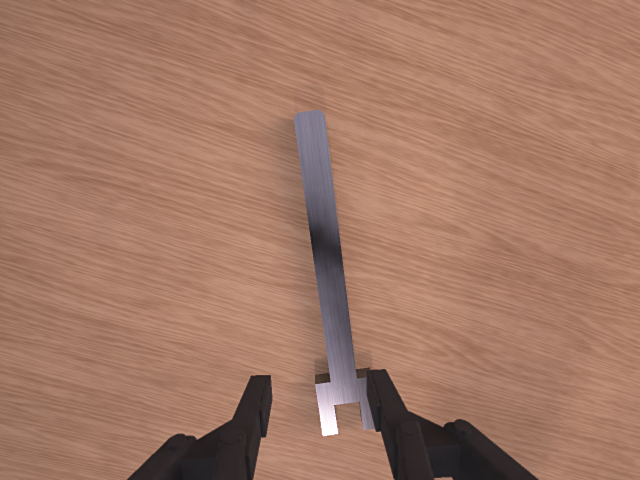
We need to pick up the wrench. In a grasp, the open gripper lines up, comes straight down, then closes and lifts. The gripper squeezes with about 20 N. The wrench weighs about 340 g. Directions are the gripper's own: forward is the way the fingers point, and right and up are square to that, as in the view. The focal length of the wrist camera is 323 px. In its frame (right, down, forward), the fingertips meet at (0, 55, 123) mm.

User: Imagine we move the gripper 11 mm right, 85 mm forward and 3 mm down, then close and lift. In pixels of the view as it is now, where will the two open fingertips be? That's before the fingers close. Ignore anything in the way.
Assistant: (305, 303) and (361, 301)

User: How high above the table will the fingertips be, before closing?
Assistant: 6 mm

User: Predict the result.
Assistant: It's held firmly, and lifts cleanly.
